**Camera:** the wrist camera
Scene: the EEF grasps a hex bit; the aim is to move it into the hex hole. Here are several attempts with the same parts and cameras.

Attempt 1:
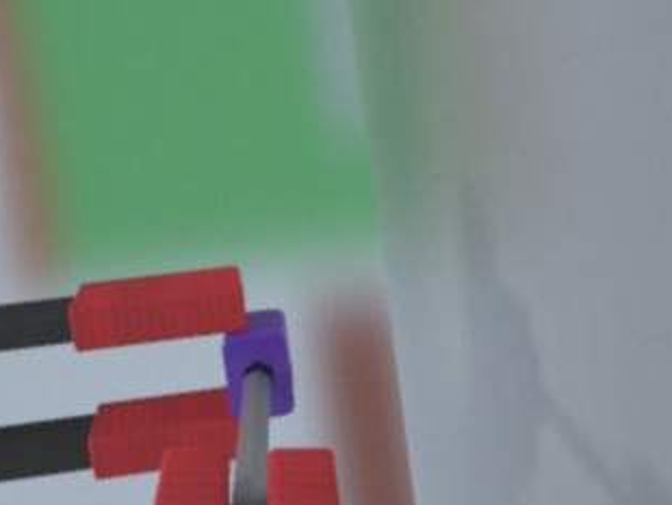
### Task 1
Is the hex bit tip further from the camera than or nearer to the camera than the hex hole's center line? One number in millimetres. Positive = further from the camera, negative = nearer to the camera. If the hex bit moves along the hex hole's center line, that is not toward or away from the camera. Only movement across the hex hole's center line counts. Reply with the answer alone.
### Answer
1.2
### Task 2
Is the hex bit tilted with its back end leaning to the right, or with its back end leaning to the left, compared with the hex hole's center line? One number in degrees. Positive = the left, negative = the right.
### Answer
0
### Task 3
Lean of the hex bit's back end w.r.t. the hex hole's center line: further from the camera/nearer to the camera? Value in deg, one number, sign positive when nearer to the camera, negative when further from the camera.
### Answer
0
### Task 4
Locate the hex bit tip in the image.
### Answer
(257, 383)

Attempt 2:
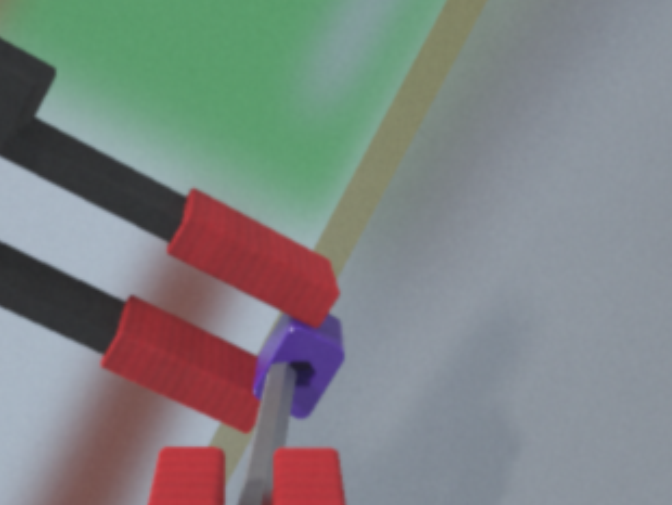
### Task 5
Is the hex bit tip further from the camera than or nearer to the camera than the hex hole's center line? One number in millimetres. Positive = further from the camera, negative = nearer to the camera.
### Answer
-0.3
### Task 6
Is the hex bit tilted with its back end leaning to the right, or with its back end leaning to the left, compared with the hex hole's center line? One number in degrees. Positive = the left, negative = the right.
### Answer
3
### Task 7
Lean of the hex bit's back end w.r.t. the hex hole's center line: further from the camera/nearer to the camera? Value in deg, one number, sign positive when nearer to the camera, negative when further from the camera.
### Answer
1
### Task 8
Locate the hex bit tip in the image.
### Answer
(281, 374)

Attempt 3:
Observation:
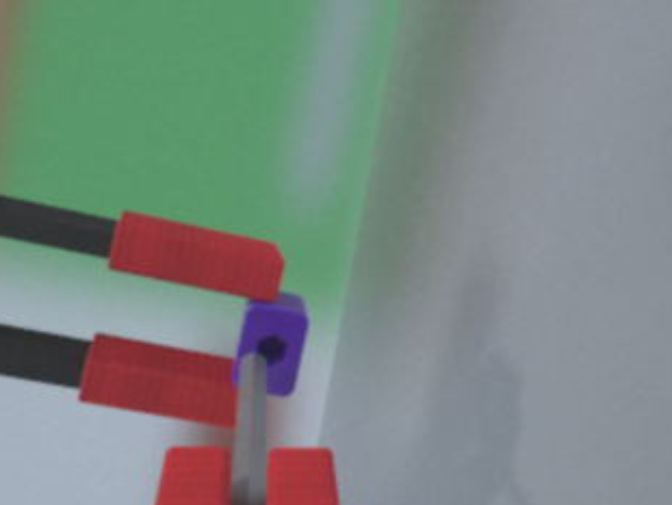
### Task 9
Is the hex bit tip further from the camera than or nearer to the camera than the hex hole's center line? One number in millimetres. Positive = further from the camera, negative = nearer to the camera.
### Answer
2.0
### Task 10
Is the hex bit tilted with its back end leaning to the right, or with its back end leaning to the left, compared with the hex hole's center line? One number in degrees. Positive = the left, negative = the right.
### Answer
0
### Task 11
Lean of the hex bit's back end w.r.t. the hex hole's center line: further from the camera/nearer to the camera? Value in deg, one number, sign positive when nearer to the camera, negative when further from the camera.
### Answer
-9
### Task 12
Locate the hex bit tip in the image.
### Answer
(253, 364)
